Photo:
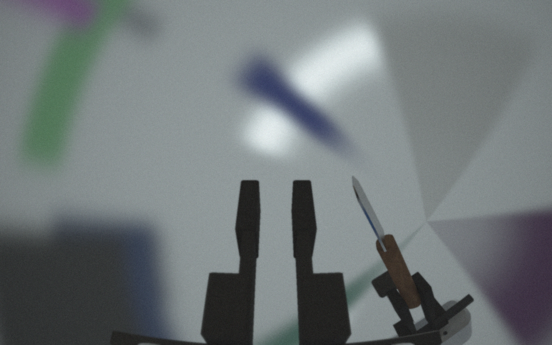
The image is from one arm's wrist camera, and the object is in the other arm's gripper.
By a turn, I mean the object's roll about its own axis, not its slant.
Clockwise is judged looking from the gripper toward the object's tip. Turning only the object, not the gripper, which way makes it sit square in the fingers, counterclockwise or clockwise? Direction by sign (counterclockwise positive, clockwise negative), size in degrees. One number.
-22
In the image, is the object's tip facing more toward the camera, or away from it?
toward
